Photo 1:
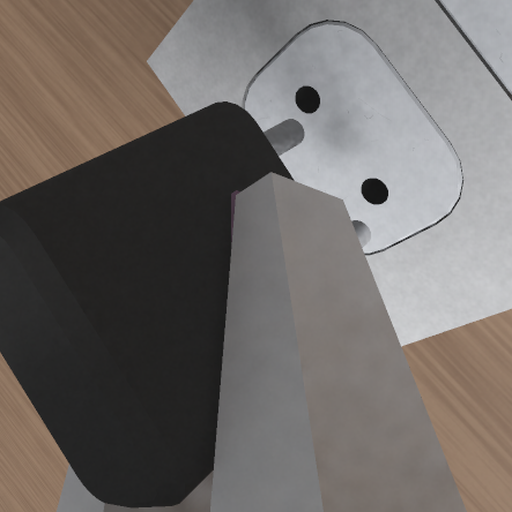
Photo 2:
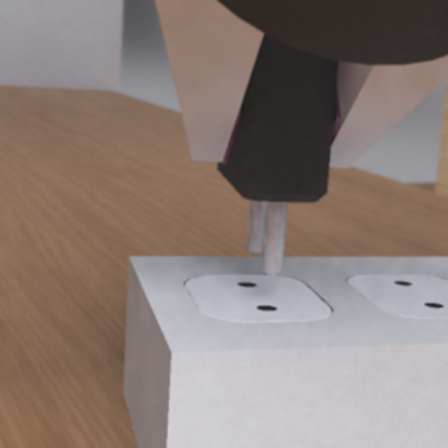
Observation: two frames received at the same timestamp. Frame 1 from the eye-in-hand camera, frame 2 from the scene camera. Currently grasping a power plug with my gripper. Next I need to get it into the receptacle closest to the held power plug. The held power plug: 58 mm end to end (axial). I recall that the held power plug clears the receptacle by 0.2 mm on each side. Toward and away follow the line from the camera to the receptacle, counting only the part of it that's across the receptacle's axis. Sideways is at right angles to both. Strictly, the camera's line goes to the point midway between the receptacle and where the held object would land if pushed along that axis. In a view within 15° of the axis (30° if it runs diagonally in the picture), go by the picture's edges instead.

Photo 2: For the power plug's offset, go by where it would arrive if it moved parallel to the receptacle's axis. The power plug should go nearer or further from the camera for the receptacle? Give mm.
Further, 3.4 mm.
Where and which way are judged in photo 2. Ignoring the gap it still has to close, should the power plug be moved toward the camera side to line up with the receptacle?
No
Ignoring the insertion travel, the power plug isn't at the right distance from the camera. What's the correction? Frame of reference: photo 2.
Move it farther from the camera.
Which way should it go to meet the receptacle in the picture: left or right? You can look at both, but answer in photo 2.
Left
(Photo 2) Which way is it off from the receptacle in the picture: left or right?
Right
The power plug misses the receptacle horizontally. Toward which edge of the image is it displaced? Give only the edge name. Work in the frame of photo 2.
right
